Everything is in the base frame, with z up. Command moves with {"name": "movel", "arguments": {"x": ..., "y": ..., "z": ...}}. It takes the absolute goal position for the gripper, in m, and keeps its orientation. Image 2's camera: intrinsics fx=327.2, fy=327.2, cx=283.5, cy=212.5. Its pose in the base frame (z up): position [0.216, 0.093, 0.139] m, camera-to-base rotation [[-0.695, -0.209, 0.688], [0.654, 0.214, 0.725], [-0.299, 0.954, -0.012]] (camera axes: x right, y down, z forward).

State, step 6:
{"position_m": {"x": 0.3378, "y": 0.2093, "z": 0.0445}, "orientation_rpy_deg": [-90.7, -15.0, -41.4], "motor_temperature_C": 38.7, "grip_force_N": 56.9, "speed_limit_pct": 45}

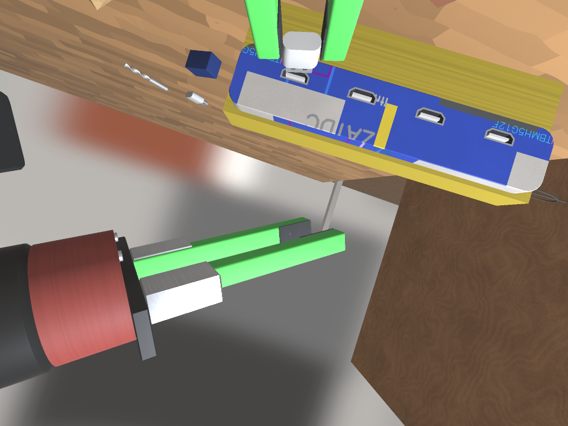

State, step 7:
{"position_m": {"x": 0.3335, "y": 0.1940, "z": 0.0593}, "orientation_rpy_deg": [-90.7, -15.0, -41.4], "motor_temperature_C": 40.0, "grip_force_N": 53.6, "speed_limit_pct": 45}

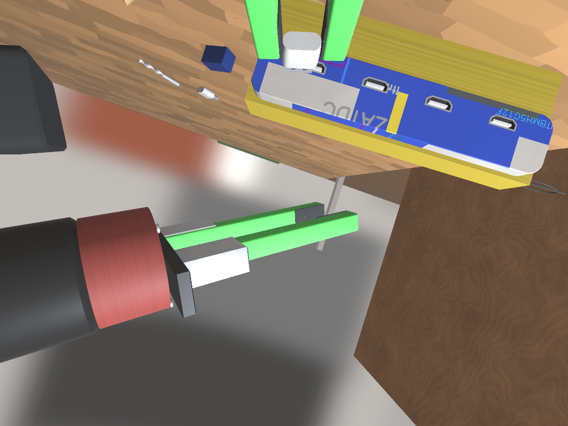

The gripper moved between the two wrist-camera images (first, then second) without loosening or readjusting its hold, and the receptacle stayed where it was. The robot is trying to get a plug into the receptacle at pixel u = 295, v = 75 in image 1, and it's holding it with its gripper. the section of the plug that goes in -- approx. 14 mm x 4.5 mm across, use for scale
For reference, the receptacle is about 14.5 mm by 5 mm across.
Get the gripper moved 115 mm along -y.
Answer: {"name": "movel", "arguments": {"x": 0.3335, "y": 0.0790, "z": 0.0593}}
